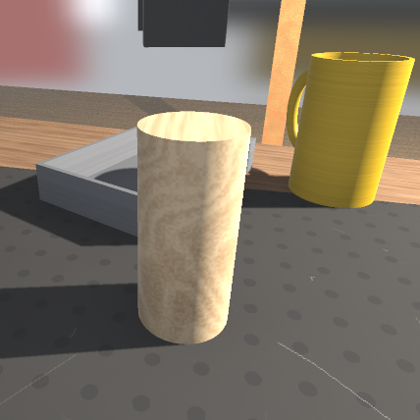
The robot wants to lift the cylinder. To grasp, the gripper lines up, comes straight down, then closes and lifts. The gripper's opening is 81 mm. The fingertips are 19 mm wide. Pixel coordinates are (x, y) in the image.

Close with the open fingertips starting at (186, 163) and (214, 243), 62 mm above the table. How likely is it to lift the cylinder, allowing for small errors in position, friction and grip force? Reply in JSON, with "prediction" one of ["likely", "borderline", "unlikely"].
{"prediction": "likely"}
